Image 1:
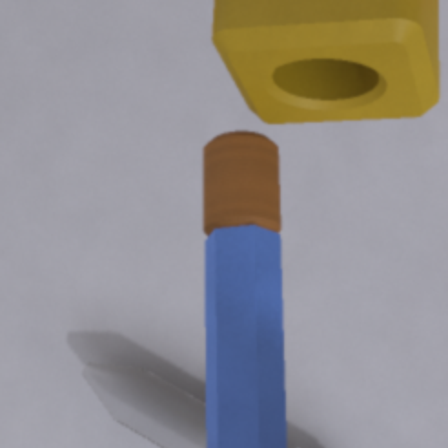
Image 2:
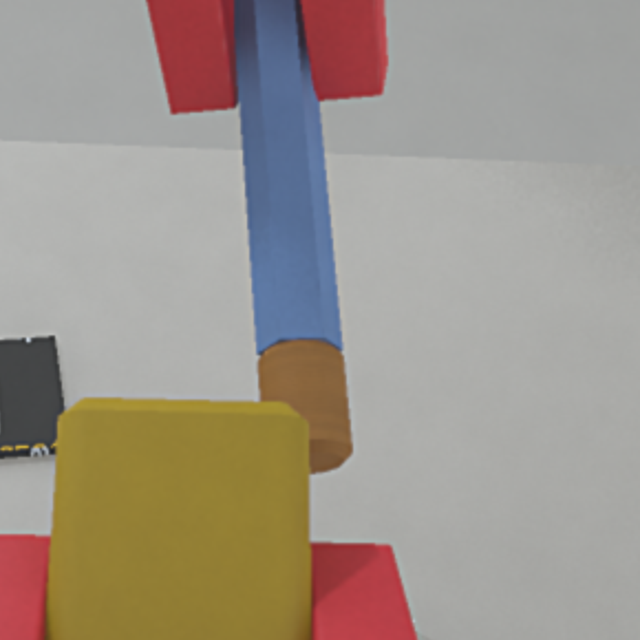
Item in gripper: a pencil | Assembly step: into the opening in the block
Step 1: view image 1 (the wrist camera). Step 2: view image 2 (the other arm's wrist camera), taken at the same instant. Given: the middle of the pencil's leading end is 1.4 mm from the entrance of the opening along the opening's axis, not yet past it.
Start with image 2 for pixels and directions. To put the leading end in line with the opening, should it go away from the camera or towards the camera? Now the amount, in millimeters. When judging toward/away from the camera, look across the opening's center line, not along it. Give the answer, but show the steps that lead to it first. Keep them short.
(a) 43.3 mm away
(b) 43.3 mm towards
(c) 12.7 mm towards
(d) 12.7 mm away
Image 2: leading end at (309,463), opening at (187,434)
Image 1: leading end at (240,142), opening at (325,85)
Let g be the gap along the axis, d the offset away from image 2's camera, and s the offset to the right in image 2
s ≈ 12.1 mm
In image 2 it looks -2.6 mm out along the axis: 0.95 g - 0.32 d + 0.01 s = -2.6
In image 1 it looks 7.2 mm out along the axis: 0.91 g + 0.41 d + 0.06 s = 7.2
Solving: g = 1.4 mm, d = 12.7 mm
=> c
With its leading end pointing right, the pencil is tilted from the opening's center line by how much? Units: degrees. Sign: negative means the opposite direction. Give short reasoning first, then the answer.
Leading end at (309,463)
50 mm back along its center line: (274,49)
If it were straight, that would be at (303,49)
The difference has a component of 28.6 px left
At about 8.55 px/mm, that's 28.6 / 8.55 = 3.3 mm
Its rear end leans asin(3.3 / 50) = 4° that way, so its leading end points right
=> 4
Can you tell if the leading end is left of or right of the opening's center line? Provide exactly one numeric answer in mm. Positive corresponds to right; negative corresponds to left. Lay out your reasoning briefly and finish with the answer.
Leading end at (309,463), opening at (187,434)
Gap along the axis ≈ 1.4 mm
Pushed straight in, it lands at (309,476)
Its miss has a component of 121.9 px right
Scale that way ≈ 10.08 px/mm
Offset = 121.9 / 10.08 = 12.1 mm
=> 12.1
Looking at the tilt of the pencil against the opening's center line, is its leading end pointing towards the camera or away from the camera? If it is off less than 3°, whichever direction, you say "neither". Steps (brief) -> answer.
Leading end at (309,463)
50 mm back along its center line: (274,49)
If it were straight, that would be at (303,49)
The difference has a component of 0.1 px towards the camera
At about 4.49 px/mm, that's 0.1 / 4.49 = 0.0 mm
Its rear end leans asin(0.0 / 50) = 0° that way
=> neither
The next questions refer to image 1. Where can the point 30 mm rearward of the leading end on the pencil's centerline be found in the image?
(245,385)
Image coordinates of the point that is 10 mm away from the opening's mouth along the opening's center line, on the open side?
(323,168)
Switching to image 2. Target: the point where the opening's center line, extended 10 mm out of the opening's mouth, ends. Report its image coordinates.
(189,337)
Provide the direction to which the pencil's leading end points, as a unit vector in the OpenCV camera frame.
[0.04, 0.87, -0.49]
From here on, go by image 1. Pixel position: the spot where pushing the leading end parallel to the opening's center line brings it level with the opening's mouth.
(241,132)
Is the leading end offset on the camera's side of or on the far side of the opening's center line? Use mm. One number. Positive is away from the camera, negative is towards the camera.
14.6
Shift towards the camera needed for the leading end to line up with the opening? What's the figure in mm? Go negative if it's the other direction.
14.6
